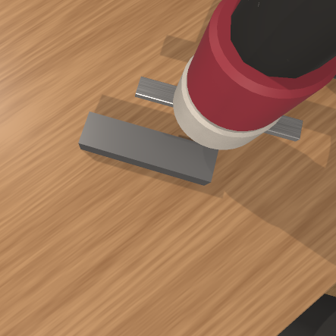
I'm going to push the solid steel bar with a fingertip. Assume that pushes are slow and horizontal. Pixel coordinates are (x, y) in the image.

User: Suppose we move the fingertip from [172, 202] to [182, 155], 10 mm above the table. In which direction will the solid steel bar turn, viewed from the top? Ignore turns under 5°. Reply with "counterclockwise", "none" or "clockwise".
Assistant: counterclockwise
